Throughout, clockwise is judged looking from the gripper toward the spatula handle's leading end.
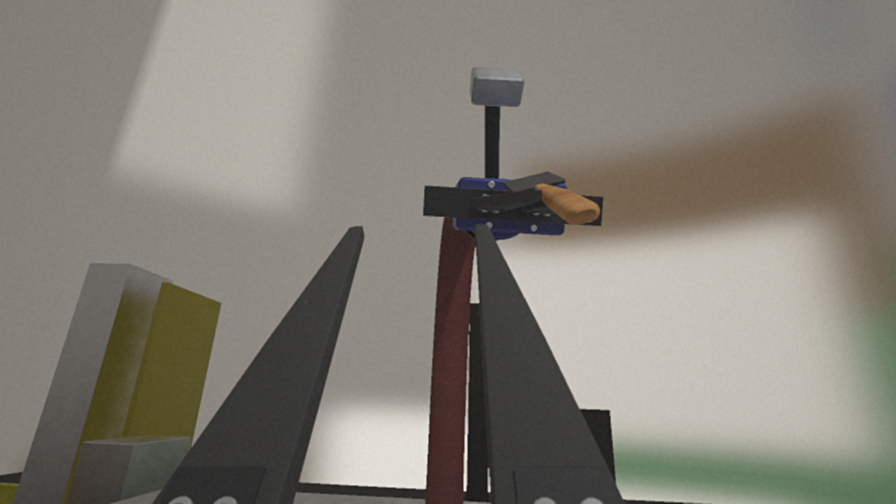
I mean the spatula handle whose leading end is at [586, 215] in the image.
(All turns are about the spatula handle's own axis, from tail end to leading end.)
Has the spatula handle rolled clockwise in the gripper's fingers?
yes
